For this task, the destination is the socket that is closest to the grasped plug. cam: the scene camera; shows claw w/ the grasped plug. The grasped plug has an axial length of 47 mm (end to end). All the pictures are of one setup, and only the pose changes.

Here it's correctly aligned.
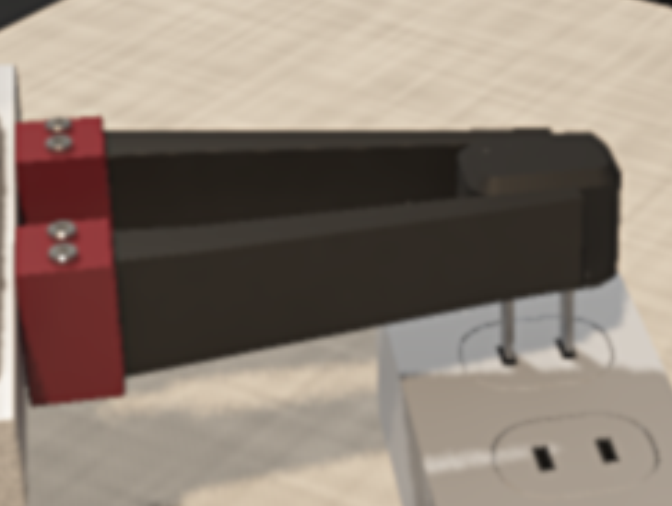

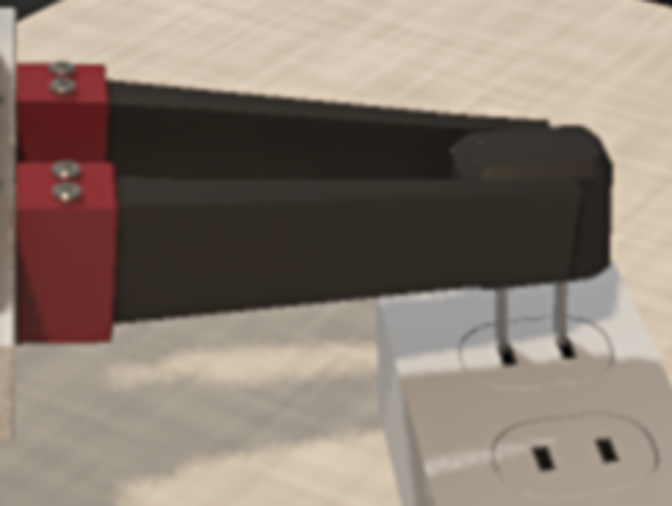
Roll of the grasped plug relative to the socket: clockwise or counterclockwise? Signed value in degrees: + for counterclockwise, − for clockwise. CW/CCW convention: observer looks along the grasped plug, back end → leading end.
0
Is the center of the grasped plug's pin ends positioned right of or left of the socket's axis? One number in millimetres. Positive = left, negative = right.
1
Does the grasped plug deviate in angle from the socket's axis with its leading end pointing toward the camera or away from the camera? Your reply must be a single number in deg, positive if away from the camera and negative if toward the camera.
-1
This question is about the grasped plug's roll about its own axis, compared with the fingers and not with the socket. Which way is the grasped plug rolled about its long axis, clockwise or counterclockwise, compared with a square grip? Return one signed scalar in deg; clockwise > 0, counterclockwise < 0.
0
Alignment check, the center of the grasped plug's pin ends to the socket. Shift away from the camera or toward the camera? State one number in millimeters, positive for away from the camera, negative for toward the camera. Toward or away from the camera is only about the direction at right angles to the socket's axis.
-3
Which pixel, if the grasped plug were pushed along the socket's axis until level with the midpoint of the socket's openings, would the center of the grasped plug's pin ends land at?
(530, 343)
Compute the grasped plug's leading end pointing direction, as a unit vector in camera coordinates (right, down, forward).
[-0.05, 0.89, 0.46]
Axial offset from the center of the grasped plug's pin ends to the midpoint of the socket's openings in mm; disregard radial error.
0 mm

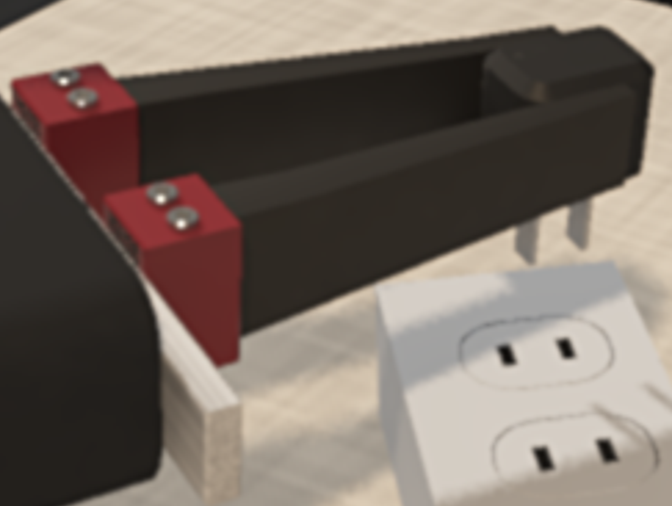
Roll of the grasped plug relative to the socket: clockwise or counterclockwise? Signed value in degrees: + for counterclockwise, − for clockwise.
20
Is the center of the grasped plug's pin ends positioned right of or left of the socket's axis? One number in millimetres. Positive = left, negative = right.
-3
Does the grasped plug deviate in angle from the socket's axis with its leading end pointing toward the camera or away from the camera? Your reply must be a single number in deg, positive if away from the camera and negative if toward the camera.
3
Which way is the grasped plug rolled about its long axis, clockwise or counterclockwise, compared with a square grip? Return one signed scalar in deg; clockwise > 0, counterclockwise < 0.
0
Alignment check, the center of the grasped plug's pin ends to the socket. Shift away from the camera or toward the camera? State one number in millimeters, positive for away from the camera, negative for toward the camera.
-3
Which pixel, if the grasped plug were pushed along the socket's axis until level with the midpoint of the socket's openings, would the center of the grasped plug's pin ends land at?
(548, 345)
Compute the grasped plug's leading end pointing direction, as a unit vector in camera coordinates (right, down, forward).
[-0.13, 0.85, 0.51]
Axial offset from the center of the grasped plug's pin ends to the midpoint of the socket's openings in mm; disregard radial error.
23 mm

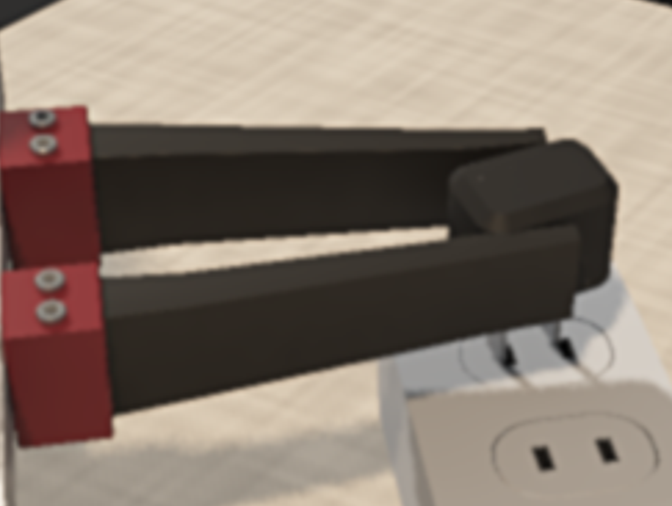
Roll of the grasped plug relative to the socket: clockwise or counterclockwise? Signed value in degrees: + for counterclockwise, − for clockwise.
16
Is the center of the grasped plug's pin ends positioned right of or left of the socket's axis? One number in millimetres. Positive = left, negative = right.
3
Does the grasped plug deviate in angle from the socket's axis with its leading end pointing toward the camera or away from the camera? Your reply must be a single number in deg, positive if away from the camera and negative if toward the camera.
11
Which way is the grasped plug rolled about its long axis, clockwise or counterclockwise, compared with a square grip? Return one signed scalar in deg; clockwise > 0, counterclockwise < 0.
-16
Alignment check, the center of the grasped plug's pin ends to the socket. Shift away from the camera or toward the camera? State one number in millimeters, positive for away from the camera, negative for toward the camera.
-1
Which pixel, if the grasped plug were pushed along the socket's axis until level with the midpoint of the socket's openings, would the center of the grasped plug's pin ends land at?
(522, 350)
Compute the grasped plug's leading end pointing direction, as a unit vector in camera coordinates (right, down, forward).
[-0.12, 0.77, 0.63]
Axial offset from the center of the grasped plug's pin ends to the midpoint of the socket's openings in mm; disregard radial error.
2 mm

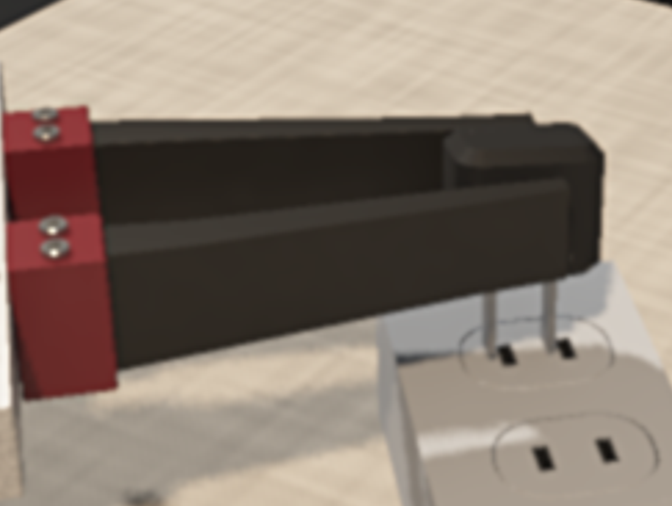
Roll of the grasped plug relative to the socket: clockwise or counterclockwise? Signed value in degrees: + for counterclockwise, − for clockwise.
1
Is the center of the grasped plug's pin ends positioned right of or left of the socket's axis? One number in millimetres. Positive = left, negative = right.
4
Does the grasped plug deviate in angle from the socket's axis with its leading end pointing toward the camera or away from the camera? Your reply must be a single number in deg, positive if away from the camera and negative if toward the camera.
-10
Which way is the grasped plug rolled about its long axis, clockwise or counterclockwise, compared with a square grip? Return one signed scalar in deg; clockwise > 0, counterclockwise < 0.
0
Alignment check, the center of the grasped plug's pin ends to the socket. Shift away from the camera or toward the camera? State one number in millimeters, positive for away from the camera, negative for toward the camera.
0
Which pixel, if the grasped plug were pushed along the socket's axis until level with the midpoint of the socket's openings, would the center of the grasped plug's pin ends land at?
(518, 351)
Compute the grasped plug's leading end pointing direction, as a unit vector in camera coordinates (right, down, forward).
[-0.06, 0.95, 0.31]
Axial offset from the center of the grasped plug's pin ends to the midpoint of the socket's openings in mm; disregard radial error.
1 mm

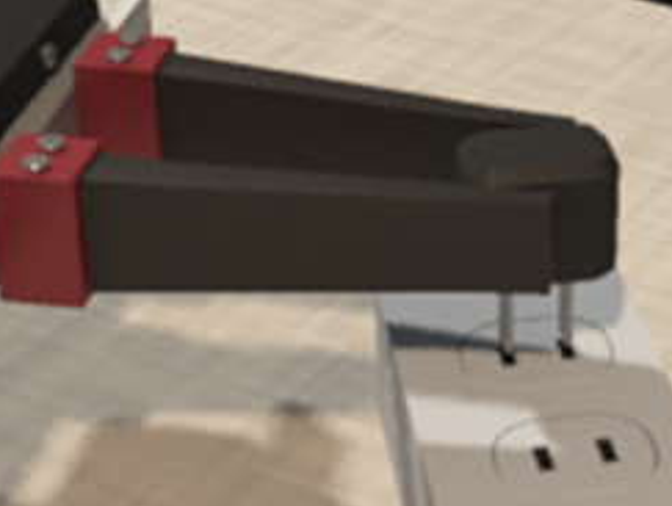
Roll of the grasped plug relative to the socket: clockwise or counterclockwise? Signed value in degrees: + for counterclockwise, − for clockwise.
0
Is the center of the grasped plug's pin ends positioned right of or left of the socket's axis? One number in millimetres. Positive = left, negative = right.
0
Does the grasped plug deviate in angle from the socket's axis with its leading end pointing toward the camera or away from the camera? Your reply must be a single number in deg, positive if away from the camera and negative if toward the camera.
0
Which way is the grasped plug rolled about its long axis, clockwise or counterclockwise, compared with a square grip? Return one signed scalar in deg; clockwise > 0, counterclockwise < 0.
-21
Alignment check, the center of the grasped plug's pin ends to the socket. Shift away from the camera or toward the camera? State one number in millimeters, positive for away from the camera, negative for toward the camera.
0
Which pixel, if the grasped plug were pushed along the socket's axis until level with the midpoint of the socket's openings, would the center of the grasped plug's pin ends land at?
(535, 351)
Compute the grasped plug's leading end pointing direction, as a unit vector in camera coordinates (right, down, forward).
[-0.06, 0.88, 0.48]
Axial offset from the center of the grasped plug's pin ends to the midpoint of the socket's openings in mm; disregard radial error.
2 mm

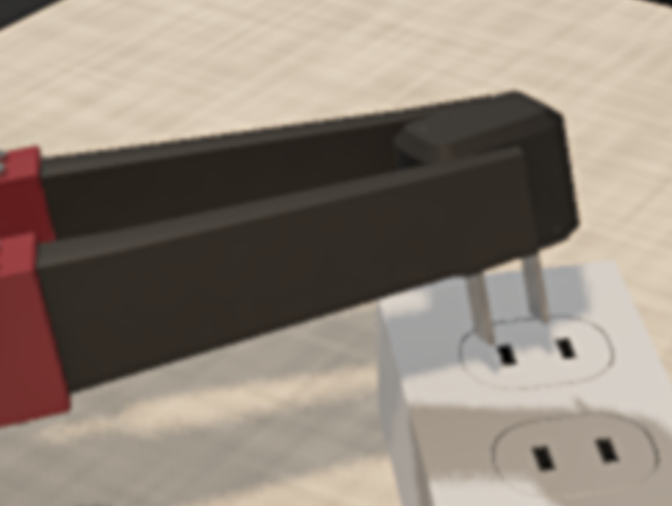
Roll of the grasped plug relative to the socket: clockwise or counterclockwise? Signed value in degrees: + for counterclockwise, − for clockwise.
18
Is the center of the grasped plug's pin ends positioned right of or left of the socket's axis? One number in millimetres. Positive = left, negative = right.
5
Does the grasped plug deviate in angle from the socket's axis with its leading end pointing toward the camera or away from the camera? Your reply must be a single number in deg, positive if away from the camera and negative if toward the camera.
-6
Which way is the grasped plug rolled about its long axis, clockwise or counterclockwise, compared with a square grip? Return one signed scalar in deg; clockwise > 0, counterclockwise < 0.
-18
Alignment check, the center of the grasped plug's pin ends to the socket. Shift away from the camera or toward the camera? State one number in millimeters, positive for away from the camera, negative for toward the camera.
11
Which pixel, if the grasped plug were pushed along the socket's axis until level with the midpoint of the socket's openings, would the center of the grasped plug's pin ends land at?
(512, 382)
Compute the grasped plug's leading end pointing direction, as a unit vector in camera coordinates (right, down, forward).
[0.11, 0.92, 0.39]
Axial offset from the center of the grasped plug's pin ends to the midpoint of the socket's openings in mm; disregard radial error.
13 mm

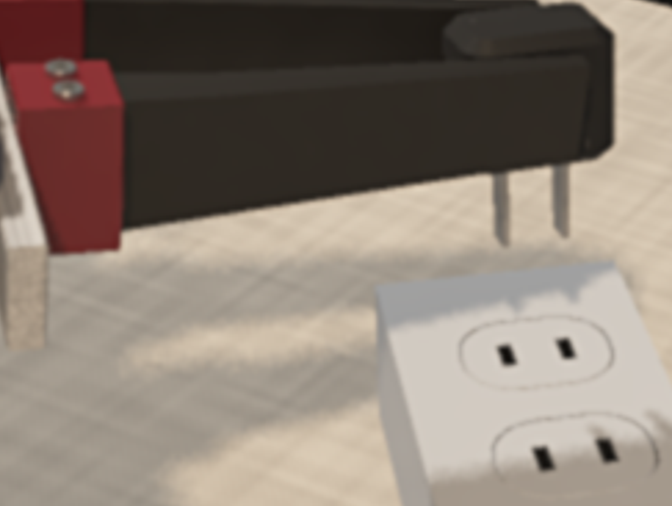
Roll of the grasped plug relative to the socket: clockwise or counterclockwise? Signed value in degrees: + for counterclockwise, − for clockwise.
7
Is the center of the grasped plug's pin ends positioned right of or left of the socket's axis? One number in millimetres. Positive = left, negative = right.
1
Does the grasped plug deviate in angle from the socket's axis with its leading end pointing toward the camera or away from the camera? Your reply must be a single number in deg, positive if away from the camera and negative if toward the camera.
-6
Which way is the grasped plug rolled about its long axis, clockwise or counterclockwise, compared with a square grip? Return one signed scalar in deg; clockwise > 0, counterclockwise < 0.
0
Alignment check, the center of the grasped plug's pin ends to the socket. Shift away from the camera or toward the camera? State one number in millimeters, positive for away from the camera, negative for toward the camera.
2
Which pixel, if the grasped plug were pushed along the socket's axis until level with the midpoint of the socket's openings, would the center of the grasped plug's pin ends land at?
(529, 355)
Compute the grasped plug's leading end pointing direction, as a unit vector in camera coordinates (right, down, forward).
[-0.03, 0.92, 0.39]
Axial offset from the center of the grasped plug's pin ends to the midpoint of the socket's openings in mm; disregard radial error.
29 mm
